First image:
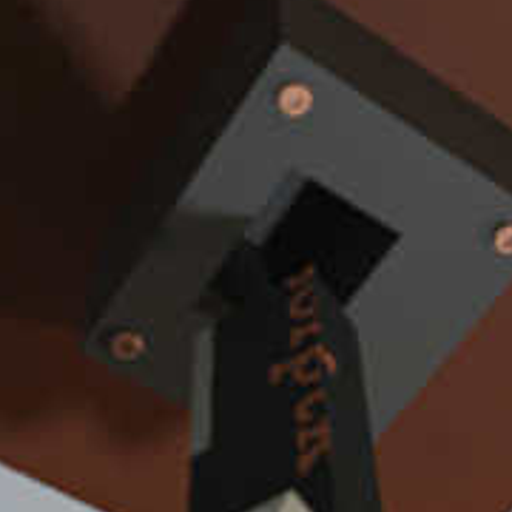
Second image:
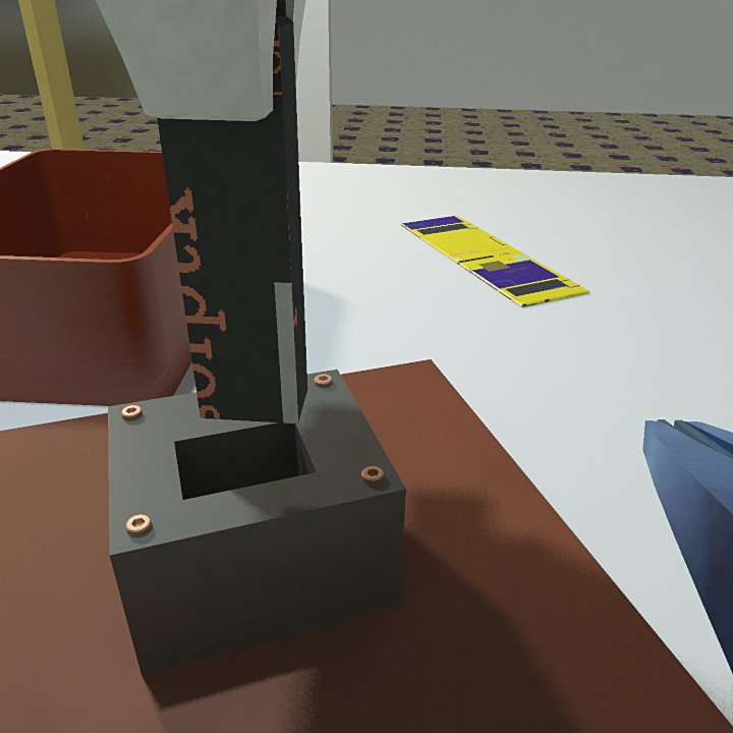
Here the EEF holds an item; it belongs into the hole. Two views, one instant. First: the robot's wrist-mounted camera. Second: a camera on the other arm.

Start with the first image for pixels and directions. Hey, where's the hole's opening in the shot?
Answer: (295, 271)
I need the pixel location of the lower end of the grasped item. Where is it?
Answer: (276, 329)
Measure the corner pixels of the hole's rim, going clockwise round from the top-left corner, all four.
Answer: (291, 164), (402, 234), (299, 367), (191, 306)
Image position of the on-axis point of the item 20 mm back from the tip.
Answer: (279, 405)
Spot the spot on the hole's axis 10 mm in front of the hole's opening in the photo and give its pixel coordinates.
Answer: (297, 303)
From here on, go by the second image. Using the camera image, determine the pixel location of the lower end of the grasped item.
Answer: (256, 405)
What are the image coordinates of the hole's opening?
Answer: (243, 456)
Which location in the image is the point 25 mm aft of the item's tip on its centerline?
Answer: (246, 297)
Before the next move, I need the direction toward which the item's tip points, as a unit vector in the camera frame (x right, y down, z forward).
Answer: [-0.01, 0.85, 0.52]
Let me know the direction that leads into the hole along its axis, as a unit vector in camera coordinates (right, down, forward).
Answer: [-0.01, 0.85, 0.52]
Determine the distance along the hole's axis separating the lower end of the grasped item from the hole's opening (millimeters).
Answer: 14 mm
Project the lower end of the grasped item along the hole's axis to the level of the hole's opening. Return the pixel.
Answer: (260, 457)
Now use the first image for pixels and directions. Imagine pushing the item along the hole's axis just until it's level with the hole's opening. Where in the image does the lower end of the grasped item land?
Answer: (273, 284)
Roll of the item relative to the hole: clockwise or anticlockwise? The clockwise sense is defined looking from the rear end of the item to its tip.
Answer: Clockwise
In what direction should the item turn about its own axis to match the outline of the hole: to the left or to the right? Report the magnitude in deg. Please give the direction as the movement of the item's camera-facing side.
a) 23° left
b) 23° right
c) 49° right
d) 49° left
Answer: a
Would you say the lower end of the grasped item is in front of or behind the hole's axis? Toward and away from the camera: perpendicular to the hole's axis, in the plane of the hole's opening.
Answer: Behind
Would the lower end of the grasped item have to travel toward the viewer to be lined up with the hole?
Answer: Yes
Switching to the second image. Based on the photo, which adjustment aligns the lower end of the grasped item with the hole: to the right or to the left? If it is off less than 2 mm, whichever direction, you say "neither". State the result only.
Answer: Left
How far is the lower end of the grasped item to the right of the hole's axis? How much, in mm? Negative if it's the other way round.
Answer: 4
